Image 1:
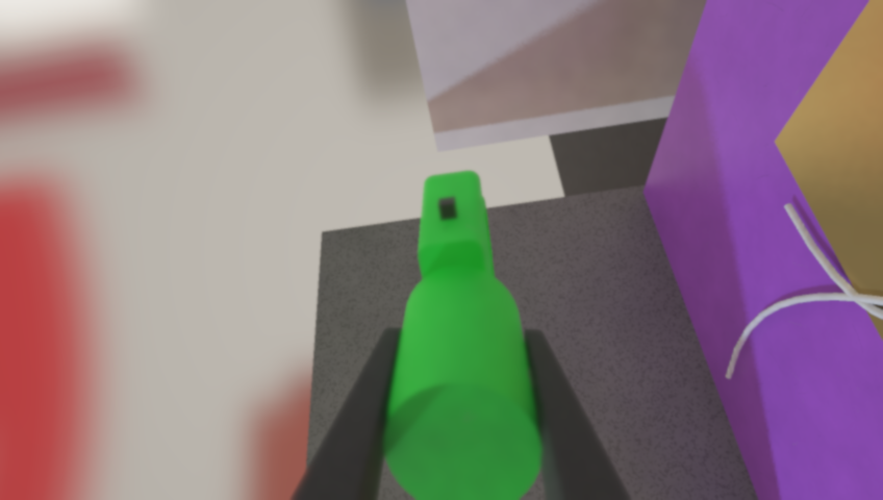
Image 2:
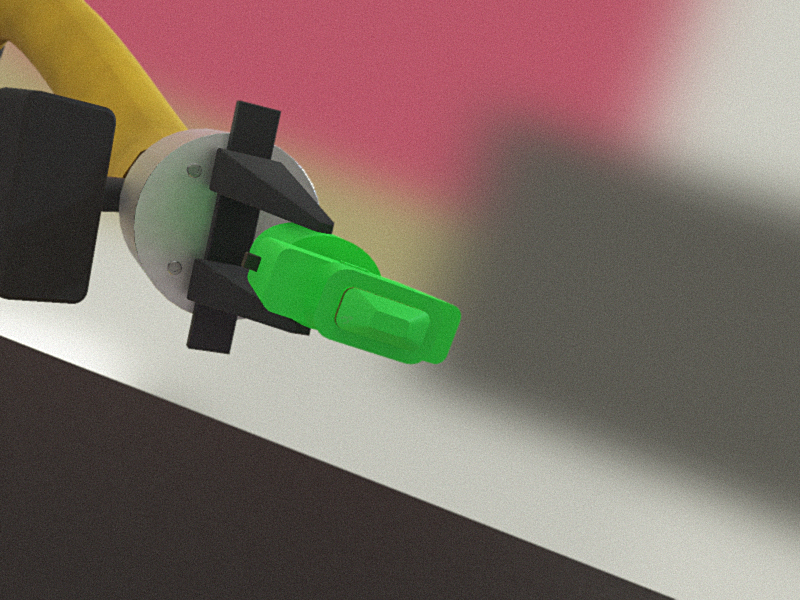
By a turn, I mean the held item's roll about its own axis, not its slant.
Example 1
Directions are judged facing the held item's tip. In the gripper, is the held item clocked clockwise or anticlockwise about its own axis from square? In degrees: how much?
clockwise, 8°
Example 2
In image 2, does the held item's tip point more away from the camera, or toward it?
toward
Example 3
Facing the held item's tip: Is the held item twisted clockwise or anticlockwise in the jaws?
clockwise
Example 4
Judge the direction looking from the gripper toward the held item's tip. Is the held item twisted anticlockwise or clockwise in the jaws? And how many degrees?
anticlockwise, 8°
